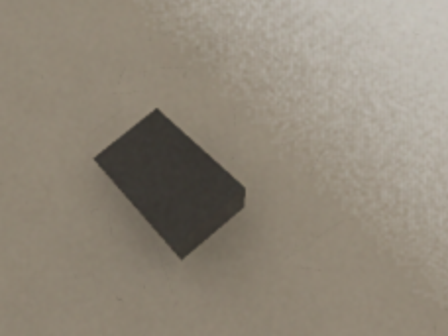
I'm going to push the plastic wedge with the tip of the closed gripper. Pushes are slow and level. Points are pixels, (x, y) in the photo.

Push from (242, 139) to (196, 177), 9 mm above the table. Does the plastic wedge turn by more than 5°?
No
